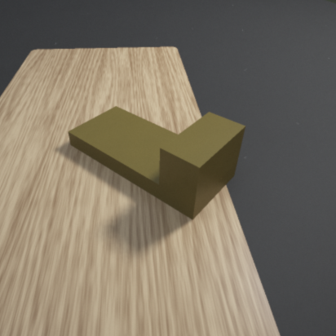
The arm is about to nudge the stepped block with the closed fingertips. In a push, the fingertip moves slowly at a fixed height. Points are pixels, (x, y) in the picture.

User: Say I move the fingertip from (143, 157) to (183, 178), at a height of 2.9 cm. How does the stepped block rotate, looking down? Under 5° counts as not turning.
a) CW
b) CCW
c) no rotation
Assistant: b
